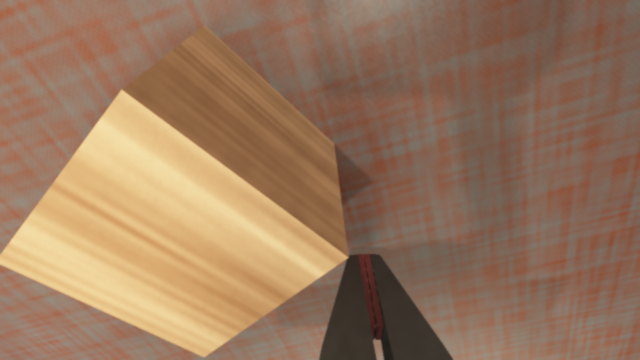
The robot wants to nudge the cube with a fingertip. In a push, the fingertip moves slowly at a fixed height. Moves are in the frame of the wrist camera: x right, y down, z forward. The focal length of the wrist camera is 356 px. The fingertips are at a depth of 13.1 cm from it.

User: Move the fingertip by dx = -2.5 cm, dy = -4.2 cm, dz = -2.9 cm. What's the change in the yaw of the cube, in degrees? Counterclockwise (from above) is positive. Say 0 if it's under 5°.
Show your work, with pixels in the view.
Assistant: The push goes from (363, 259) to (288, 136).
In the view, it goes mostly up.
The center of mass is at (204, 188). Projected to the push's height, it's at (220, 152).
The push's line passes right of the center of mass.
Pushing up, right of the center of mass, turns it counterclockwise.
Answer: 31

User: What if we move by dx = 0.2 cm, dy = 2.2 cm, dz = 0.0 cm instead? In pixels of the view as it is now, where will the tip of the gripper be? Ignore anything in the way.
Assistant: (368, 320)

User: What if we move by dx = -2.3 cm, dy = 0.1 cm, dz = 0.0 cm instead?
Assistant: (301, 263)
